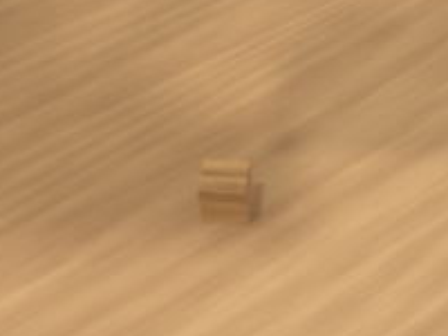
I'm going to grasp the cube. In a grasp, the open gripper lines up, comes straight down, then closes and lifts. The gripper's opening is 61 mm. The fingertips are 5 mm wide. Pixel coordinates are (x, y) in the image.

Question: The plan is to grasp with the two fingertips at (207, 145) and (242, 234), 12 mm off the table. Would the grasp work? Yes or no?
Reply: Yes
